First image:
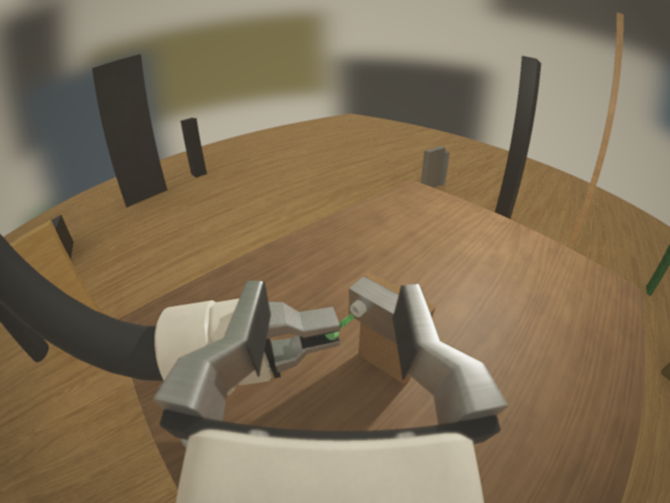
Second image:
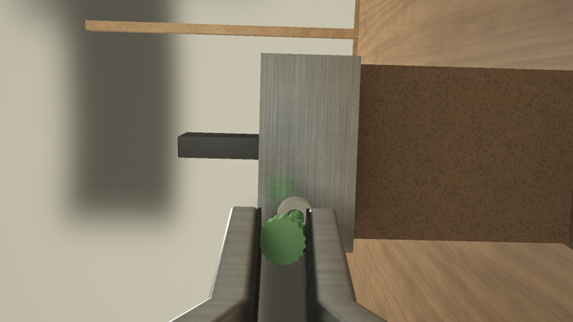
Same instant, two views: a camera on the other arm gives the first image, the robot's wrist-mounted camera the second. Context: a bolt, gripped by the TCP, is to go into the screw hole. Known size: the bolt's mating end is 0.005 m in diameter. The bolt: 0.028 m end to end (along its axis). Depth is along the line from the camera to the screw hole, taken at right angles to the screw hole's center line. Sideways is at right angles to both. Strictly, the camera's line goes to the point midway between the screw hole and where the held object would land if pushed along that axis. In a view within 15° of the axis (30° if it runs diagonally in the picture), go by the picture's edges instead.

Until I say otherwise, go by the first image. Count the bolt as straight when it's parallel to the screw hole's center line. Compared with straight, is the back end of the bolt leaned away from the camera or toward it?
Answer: Toward the camera

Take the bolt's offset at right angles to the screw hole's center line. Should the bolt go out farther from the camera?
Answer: Yes

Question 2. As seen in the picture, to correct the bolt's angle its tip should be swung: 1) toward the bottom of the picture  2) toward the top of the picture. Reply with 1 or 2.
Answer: 2

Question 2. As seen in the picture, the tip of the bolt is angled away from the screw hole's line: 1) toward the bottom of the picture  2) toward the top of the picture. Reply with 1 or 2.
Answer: 1

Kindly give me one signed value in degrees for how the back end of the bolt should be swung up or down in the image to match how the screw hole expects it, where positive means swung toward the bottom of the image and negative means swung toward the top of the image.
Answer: +5°

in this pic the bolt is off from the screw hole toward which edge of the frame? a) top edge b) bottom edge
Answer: b
